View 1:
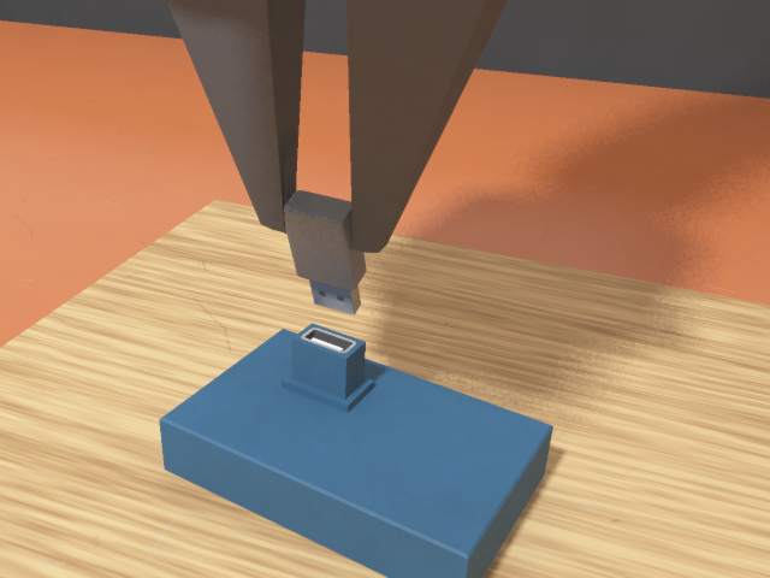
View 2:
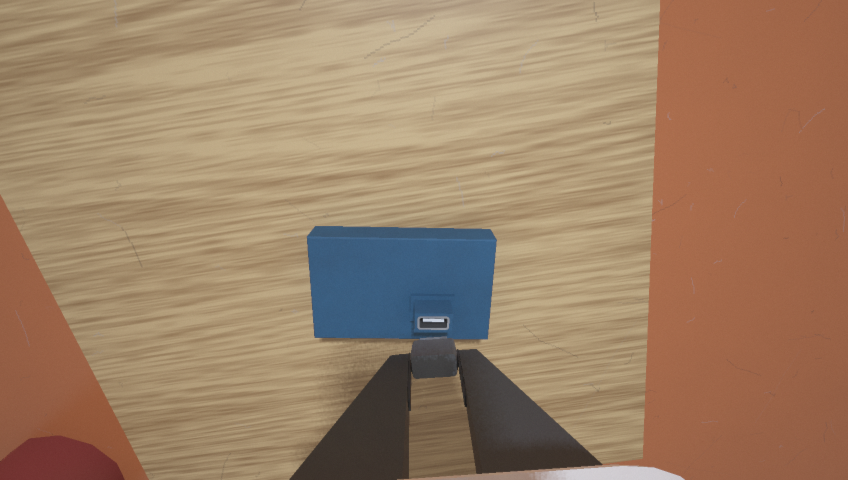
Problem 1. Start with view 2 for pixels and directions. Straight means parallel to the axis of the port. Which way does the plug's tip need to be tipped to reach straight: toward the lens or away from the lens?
Toward the lens, by 20.4°.

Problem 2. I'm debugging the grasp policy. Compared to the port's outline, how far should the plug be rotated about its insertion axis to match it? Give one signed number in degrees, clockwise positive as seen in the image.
5.5°

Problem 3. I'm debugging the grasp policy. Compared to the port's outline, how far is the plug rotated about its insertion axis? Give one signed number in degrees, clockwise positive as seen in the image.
-5.5°

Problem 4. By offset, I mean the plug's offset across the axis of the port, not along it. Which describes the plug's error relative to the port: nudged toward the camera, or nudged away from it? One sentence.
It's nudged away from the camera.
